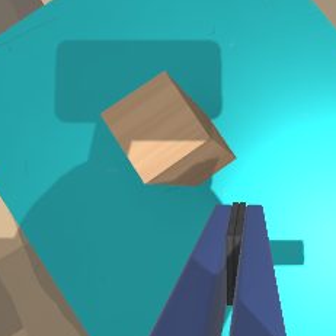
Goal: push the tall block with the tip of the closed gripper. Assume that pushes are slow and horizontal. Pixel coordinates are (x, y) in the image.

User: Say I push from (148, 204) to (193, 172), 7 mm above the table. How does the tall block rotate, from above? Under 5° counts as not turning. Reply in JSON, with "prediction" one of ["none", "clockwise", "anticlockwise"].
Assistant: {"prediction": "anticlockwise"}
